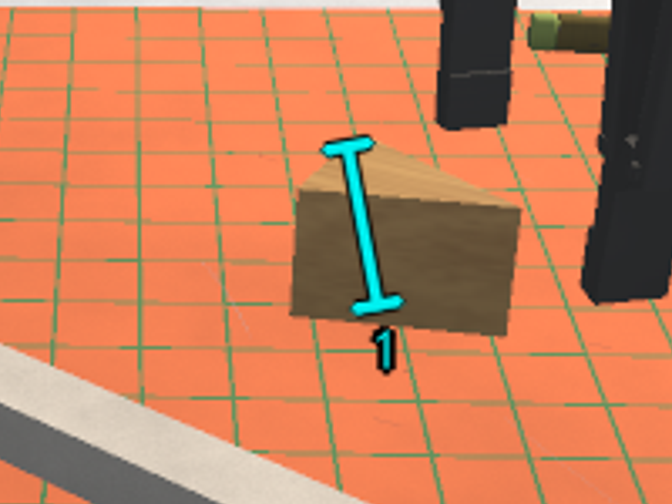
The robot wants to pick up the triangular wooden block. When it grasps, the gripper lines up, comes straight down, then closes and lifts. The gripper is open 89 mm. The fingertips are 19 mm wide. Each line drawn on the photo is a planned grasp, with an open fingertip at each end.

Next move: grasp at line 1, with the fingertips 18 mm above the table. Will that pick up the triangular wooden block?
Yes
